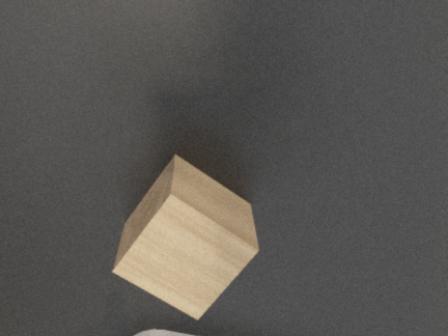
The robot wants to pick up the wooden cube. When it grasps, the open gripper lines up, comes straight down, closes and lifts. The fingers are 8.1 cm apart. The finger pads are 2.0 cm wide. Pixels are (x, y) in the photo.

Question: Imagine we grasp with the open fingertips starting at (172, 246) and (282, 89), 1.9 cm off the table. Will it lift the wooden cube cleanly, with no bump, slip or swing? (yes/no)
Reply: no
